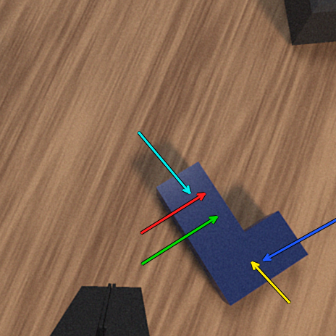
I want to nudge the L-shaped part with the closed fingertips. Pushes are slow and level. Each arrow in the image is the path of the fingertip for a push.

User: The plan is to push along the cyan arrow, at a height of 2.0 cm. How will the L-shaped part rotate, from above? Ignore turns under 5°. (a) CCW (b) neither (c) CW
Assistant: b
